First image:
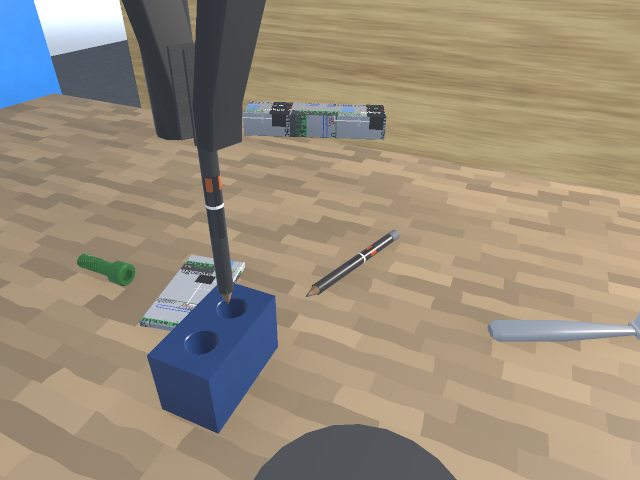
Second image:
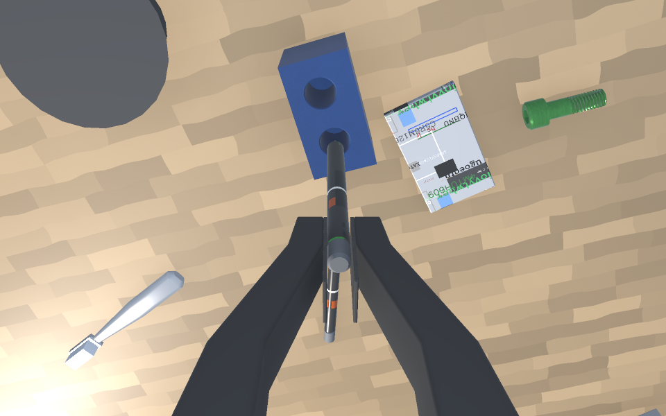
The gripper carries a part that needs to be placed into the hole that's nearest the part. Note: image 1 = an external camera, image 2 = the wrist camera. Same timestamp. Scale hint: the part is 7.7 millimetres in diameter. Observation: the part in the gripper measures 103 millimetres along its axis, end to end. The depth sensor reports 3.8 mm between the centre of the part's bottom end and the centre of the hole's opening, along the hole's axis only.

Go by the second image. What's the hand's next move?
It's lined up and straight, so slide it straight in.
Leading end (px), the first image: (227, 304)
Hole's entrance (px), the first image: (231, 307)
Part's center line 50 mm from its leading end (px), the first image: (216, 218)
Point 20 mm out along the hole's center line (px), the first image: (227, 276)
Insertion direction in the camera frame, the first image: [-0.02, 0.84, 0.55]
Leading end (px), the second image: (335, 141)
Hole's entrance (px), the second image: (334, 142)
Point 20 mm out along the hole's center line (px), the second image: (335, 158)
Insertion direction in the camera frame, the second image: [0.00, -0.48, 0.88]
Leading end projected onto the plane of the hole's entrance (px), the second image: (335, 138)
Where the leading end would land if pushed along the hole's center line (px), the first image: (228, 309)
